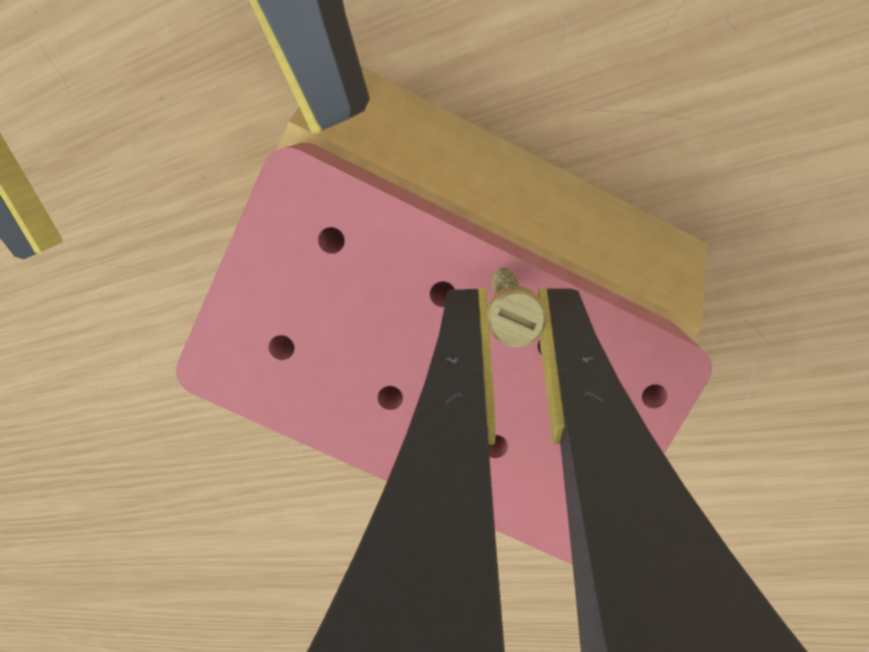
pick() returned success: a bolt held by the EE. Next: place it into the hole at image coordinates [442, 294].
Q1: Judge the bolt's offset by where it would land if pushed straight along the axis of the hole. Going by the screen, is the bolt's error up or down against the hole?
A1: The error is up on the screen.
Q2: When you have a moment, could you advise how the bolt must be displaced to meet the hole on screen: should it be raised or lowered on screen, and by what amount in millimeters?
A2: Lowered, 3.1 mm
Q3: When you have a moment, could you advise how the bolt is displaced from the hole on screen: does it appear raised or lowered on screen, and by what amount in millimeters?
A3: Raised, 3.1 mm
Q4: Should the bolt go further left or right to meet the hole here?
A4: left
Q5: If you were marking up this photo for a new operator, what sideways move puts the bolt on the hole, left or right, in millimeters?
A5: Left, 12.2 mm
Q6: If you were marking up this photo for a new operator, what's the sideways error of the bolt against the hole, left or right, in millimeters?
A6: Right, 12.2 mm
